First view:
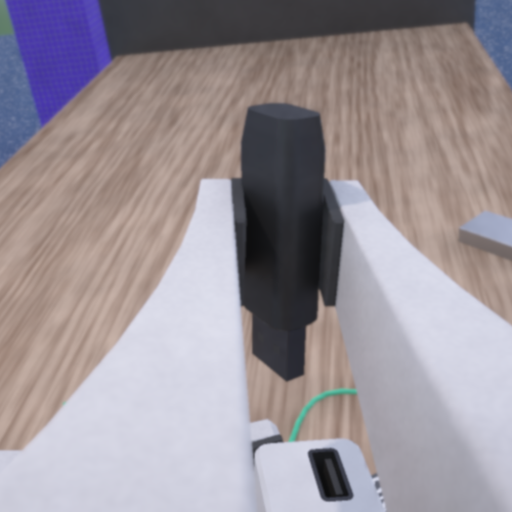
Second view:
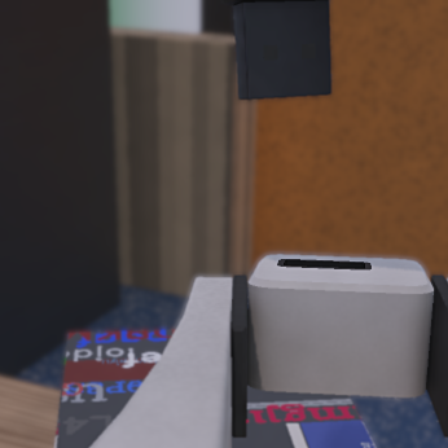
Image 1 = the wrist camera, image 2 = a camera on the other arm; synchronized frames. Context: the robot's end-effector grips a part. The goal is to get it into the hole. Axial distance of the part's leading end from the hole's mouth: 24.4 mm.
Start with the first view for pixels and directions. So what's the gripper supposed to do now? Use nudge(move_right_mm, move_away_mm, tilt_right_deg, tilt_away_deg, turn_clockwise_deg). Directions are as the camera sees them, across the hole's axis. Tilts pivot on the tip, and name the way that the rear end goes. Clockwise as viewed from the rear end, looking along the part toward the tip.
nudge(12.7, -2.5, 3, -4, 25)
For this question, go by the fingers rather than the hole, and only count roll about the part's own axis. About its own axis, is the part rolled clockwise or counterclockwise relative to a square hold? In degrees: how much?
31° counterclockwise
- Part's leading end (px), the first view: (277, 364)
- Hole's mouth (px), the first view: (329, 473)
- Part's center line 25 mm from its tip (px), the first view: (280, 249)
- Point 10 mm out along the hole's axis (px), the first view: (334, 437)
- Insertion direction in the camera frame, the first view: [-0.03, 0.89, 0.45]
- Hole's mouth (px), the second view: (324, 264)
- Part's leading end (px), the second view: (285, 97)
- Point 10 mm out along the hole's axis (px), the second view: (327, 199)
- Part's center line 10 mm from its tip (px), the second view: (281, 17)
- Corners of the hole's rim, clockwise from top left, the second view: (285, 260), (364, 263), (365, 269), (282, 265)
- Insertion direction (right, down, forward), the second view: [-0.02, 0.96, 0.28]
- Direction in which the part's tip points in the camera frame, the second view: [0.05, 0.95, 0.30]
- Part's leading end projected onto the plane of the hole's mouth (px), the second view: (279, 277)
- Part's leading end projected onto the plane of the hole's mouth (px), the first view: (270, 456)
